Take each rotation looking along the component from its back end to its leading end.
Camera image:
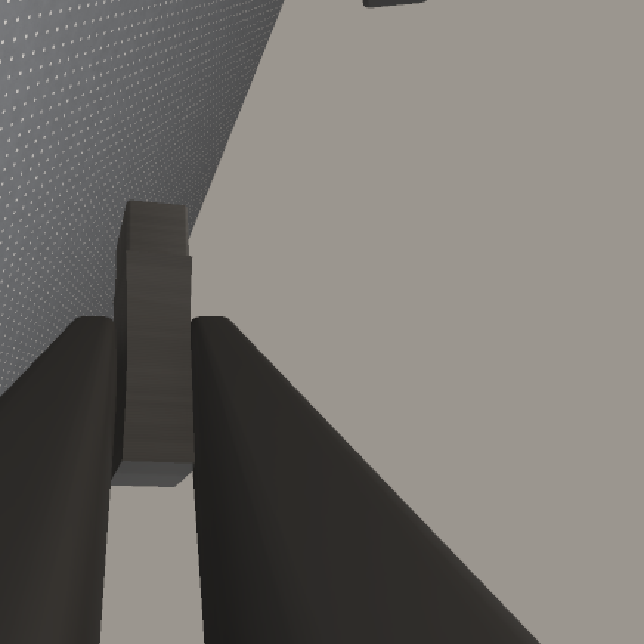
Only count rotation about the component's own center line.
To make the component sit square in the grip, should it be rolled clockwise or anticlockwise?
anticlockwise

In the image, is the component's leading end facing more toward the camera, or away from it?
away

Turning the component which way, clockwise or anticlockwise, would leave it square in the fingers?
anticlockwise
